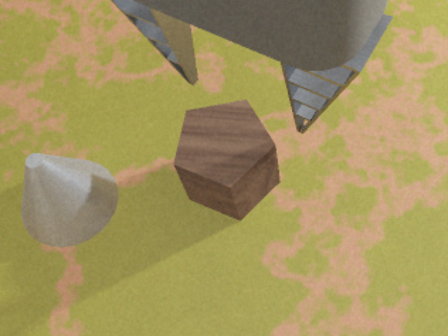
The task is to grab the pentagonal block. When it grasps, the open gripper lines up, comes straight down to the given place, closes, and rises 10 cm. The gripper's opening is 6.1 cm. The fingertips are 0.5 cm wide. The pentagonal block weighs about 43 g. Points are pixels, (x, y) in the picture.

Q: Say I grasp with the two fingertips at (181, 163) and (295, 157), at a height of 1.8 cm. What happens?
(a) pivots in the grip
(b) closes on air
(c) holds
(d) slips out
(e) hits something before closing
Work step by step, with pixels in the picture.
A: Way in: clear.
The fingers overlap it by 2.4 cm from their tips.
Width at the pads: 4.8 cm
Once gripped, the pads press on it head-on.
Weight: about 43 g
Center of mass: (228, 160), 0.1 cm horizontally from the middle of where it's gripped
The pads can hold that.
Answer: c
